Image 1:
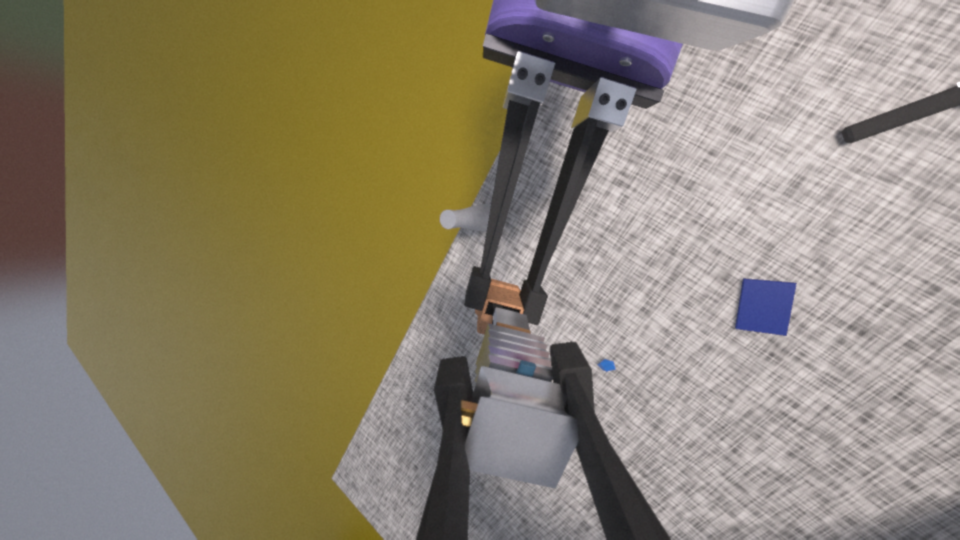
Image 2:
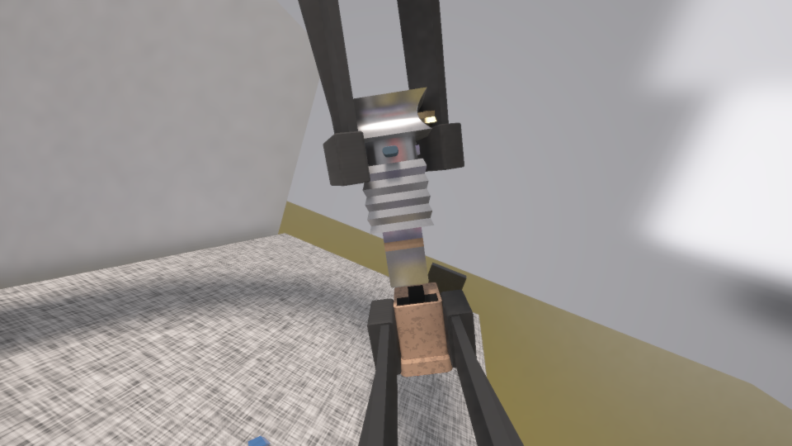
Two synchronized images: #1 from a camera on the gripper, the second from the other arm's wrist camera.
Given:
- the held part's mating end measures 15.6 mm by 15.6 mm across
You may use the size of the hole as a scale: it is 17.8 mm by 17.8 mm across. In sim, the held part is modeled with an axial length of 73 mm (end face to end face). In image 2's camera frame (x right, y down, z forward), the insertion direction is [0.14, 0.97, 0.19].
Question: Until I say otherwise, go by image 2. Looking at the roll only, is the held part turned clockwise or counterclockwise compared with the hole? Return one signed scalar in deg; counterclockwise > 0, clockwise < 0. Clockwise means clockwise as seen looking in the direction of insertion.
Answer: 0

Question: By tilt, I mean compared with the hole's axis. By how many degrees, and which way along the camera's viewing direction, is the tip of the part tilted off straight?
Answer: 4° toward the camera

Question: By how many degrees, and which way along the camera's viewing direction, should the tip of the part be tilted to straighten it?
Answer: 4° away from the camera

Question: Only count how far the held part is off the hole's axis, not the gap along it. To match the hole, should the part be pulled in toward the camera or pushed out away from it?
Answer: Pushed out

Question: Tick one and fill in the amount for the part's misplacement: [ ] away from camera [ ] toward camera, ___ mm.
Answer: Toward camera, 2.8 mm
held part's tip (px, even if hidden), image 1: [506, 323]
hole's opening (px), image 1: [500, 320]
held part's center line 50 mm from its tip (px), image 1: [514, 392]
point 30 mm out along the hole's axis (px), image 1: [503, 349]
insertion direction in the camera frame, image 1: [0.01, -0.28, 0.96]
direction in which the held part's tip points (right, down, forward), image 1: [0.02, -0.34, 0.94]
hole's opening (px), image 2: [416, 294]
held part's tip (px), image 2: [409, 279]
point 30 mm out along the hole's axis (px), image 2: [407, 229]
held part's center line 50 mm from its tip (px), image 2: [392, 163]
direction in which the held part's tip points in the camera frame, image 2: [0.14, 0.98, 0.13]
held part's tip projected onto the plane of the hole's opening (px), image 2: [411, 297]
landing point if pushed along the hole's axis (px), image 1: [505, 316]

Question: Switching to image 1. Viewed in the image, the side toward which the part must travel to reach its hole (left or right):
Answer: Left

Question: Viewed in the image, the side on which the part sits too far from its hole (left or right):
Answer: Right
